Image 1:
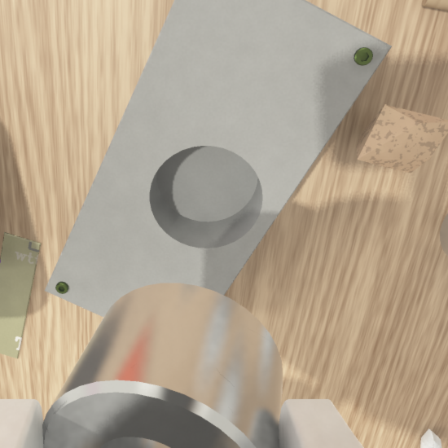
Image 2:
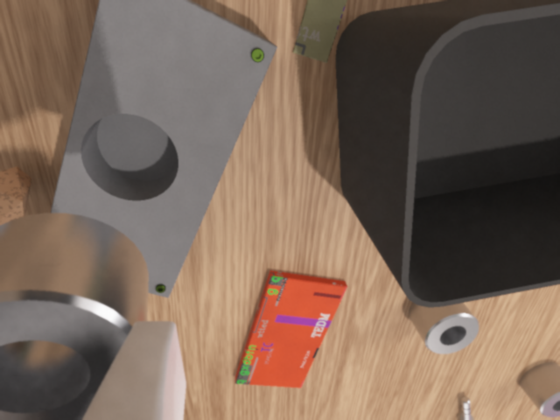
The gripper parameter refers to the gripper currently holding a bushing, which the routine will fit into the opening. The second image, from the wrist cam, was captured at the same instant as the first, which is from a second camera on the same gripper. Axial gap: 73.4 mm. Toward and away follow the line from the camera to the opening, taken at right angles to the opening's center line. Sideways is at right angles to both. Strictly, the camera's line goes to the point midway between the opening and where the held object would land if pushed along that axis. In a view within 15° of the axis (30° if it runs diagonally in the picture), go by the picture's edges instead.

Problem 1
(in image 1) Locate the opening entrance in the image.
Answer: [205, 199]
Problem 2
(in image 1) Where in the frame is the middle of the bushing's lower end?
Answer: [185, 362]
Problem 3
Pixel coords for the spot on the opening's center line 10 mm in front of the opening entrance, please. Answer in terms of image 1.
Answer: [204, 213]
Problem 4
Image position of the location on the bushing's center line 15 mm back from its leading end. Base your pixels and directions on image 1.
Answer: [165, 428]
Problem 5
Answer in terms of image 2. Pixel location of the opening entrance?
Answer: [130, 159]
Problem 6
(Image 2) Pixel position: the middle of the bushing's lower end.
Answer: [63, 282]
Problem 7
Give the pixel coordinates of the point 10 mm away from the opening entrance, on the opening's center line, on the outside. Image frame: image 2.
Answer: [124, 169]
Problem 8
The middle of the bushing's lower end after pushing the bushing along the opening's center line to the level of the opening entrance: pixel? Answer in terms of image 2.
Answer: [136, 159]
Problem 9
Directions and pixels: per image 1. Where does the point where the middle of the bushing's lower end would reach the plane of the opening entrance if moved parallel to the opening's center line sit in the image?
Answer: [199, 199]
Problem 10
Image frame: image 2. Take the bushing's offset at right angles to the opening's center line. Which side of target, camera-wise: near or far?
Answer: Near.
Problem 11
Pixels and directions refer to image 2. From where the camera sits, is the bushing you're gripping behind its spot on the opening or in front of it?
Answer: In front
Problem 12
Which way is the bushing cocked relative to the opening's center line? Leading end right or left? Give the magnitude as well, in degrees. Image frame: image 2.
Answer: left, 7 degrees
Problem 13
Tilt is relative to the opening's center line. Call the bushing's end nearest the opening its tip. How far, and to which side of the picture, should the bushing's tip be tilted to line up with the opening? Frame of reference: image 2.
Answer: 7° to the right
